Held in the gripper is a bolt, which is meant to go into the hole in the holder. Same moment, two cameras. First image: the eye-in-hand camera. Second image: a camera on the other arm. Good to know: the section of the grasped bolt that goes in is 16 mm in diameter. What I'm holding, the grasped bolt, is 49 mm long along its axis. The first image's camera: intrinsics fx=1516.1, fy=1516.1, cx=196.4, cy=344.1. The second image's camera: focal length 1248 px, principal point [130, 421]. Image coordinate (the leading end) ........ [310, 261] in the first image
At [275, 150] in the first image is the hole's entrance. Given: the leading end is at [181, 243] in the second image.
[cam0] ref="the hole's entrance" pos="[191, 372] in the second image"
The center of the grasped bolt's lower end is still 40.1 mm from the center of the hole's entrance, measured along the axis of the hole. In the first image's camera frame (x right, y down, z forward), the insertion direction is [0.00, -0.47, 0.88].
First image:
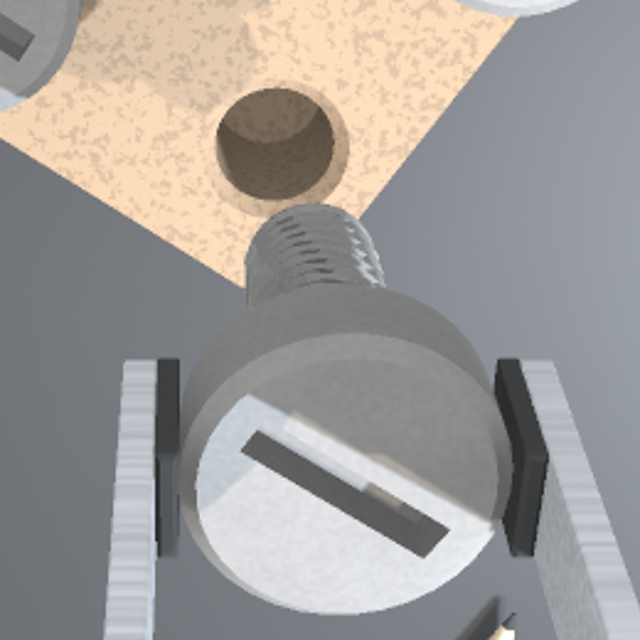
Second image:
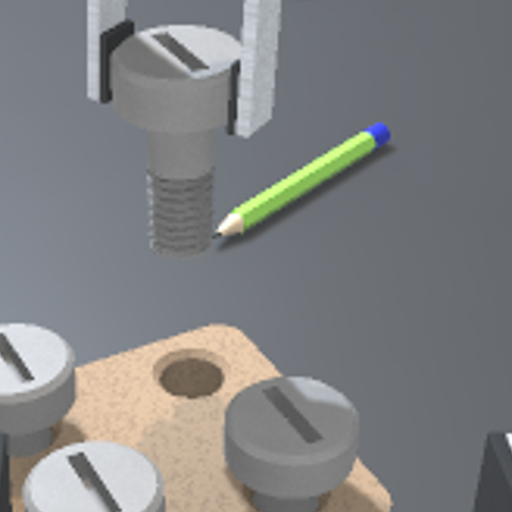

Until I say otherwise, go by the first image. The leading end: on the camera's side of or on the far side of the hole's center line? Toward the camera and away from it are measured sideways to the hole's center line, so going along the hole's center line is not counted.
camera's side
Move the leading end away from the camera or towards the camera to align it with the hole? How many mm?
away, 0.7 mm
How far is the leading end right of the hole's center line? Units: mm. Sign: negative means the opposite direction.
2.5
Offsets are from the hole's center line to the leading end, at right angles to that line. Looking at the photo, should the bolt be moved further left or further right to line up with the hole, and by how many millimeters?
Further left, 2.5 mm
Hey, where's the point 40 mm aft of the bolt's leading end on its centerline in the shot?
[338, 438]
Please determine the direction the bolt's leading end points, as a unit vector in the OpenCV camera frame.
[0.00, -0.47, 0.88]
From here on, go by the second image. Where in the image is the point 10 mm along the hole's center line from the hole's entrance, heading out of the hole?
[191, 342]
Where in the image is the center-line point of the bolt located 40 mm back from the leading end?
[179, 90]
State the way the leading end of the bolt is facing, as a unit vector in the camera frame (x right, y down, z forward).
[0.03, 0.76, 0.65]
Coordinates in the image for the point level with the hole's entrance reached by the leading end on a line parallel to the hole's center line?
[182, 372]
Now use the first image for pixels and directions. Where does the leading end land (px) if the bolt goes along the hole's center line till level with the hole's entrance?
[291, 143]
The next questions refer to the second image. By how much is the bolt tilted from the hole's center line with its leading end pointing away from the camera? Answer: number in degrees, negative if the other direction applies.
0
